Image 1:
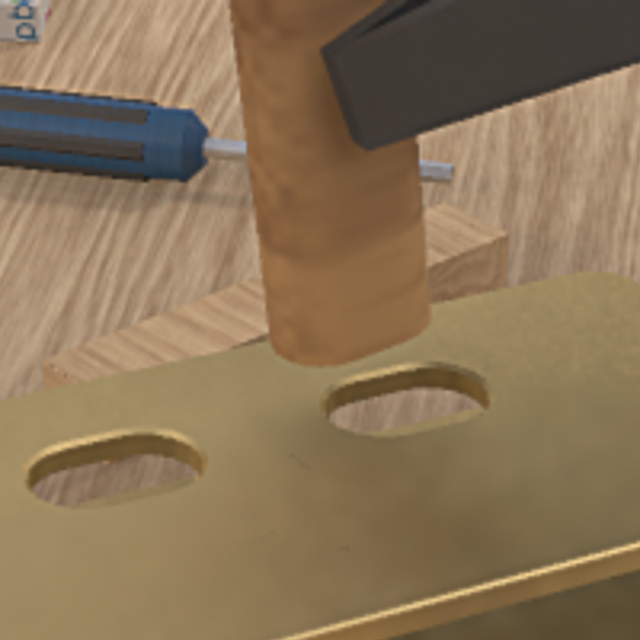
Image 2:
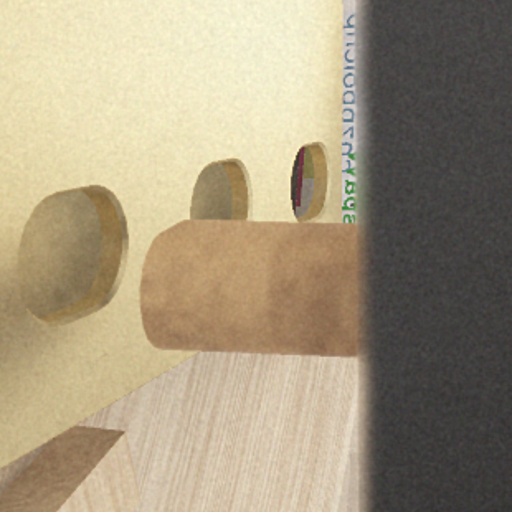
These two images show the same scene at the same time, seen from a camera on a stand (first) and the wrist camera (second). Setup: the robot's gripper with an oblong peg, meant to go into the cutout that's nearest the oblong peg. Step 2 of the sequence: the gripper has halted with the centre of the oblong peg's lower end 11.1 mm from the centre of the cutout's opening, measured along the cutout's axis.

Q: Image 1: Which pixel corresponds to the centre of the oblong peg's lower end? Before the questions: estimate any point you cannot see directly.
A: [351, 326]

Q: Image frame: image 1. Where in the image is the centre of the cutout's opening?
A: [407, 398]

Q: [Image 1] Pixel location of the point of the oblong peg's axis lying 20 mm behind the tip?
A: [338, 204]

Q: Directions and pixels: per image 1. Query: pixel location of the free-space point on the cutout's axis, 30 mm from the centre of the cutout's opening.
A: [411, 211]

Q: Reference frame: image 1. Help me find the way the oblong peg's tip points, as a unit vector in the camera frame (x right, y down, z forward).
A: [0.03, 0.76, 0.65]

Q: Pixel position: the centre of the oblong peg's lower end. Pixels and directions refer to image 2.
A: [175, 282]

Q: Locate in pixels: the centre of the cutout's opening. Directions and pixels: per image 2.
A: [78, 253]

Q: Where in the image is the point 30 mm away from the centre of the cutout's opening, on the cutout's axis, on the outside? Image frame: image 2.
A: [278, 267]

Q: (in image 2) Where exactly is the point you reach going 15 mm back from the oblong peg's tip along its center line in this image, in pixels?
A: [275, 285]

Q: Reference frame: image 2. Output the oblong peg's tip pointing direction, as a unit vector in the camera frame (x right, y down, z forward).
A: [-0.99, -0.02, 0.13]

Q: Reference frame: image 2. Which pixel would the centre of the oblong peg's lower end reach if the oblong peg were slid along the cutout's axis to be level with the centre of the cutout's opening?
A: [107, 277]

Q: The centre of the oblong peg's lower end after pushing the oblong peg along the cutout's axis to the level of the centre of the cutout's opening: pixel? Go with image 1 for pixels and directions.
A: [350, 393]

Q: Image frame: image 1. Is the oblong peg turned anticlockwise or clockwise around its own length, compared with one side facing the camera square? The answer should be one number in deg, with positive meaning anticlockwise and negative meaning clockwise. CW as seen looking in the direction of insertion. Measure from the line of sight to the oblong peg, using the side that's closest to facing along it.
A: 27

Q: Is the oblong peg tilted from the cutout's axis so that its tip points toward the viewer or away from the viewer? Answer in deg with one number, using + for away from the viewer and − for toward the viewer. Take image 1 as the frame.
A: 4

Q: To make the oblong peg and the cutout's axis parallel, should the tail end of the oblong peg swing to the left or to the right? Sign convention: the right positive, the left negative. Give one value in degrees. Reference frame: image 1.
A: 5

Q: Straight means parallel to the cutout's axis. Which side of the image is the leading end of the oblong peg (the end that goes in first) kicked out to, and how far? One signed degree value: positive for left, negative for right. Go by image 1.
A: -5°

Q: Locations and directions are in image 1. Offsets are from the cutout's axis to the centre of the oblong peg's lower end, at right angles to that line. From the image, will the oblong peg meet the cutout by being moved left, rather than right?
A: No

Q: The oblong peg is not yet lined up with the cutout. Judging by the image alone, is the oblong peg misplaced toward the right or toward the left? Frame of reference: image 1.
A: Toward the left

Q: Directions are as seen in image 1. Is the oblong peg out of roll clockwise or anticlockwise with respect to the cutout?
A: anticlockwise

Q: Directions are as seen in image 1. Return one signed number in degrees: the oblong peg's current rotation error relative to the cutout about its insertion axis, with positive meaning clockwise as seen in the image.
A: -4

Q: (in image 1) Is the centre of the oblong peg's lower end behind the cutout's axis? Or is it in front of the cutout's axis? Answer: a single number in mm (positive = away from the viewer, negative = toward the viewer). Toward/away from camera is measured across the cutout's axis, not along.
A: 1

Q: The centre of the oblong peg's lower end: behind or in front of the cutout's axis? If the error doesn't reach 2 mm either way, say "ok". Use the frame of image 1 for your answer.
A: ok

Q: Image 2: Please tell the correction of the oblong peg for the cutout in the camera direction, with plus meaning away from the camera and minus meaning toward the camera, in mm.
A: -8 mm
